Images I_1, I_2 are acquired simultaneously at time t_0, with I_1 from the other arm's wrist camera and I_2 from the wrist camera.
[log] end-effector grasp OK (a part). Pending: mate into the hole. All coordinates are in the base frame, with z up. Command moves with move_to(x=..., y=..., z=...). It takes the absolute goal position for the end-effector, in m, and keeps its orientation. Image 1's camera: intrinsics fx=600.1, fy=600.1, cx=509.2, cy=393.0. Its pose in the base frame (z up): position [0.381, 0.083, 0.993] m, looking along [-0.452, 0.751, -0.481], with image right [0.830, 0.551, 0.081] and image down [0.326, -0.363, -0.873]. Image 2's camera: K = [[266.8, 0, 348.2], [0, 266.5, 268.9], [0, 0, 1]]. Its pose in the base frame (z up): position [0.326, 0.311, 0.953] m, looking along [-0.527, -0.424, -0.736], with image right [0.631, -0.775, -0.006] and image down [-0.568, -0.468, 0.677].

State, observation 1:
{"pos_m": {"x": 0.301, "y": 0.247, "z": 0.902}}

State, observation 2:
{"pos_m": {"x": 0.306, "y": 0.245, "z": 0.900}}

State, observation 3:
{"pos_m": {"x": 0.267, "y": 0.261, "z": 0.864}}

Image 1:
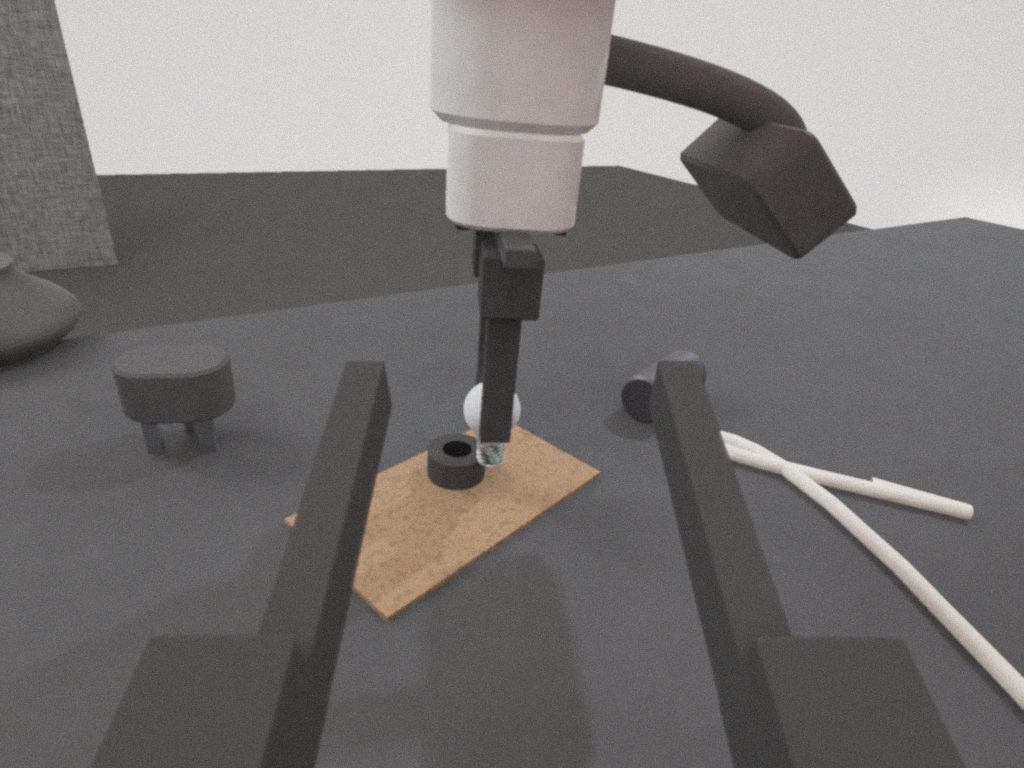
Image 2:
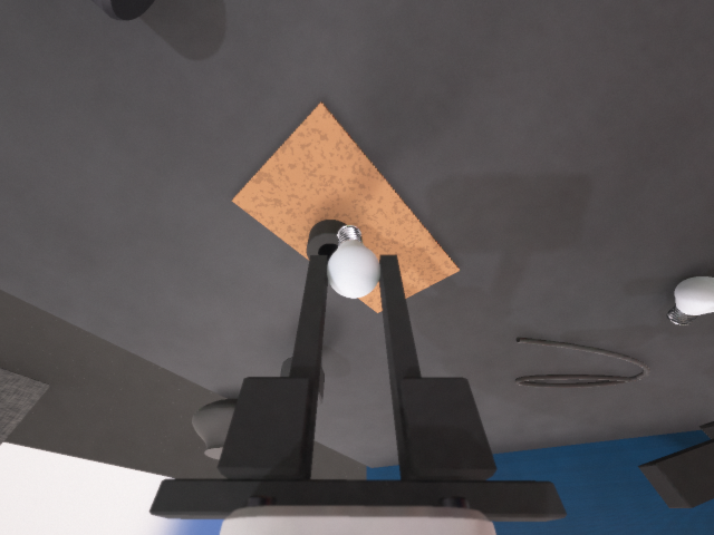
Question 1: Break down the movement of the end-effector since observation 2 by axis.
{"x": -0.039, "y": 0.016, "z": -0.036}
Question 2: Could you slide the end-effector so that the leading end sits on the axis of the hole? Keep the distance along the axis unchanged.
move_to(x=0.250, y=0.260, z=0.864)
